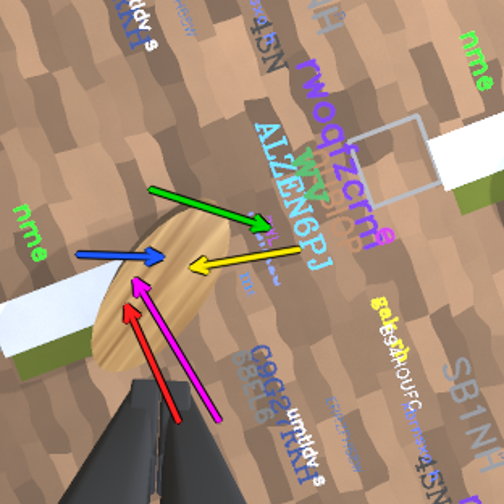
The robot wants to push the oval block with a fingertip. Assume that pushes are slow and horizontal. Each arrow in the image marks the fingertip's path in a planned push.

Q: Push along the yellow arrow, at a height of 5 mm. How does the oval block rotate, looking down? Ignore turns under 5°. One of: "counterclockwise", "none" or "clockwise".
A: counterclockwise
